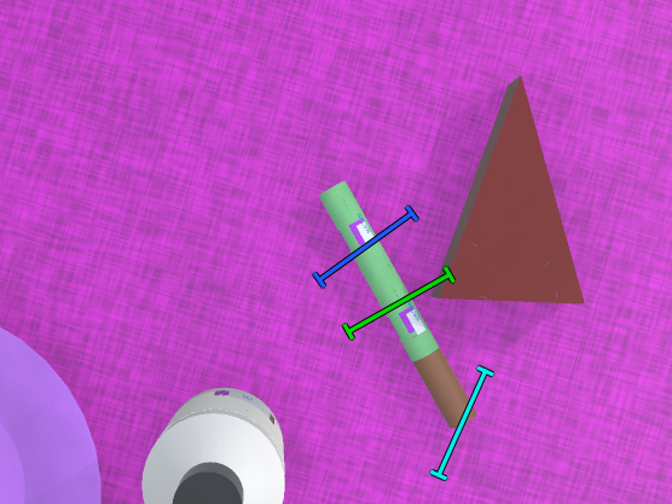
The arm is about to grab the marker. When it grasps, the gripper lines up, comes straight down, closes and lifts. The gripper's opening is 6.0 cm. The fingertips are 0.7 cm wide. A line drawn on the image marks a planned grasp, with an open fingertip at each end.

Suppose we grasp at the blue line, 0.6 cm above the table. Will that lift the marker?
Yes
